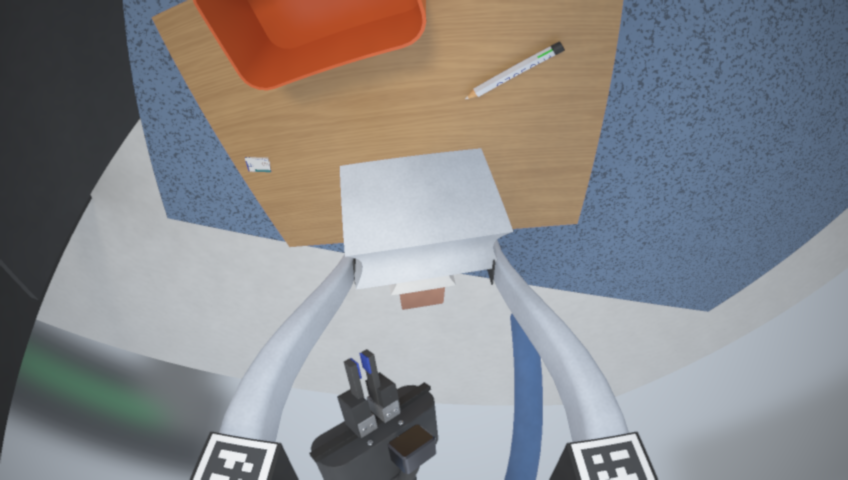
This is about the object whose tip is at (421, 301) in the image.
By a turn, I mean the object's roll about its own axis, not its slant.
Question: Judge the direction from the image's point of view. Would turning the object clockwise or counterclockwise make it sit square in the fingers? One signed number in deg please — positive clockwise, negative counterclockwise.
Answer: 10
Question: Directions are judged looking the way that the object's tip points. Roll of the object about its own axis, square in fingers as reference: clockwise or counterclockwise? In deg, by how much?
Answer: 10° counterclockwise
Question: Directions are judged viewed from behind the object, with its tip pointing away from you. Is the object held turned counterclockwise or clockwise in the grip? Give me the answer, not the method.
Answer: Counterclockwise
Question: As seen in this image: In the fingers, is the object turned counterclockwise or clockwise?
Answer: Counterclockwise
